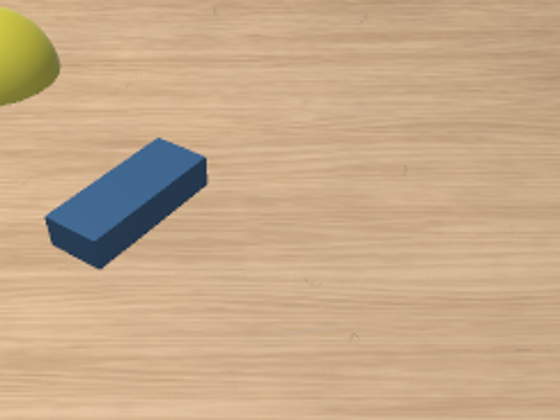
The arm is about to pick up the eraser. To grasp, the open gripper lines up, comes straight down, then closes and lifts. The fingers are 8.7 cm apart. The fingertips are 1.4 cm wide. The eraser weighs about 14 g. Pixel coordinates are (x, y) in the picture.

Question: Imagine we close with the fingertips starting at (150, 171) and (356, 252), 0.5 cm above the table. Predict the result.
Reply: A finger hits the eraser on the way in.
